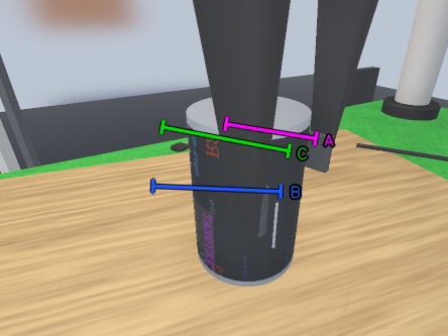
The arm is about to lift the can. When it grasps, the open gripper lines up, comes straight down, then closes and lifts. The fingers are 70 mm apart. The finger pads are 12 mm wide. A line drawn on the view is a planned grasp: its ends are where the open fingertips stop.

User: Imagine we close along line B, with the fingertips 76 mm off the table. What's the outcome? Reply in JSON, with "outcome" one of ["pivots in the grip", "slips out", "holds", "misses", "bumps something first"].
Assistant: {"outcome": "bumps something first"}
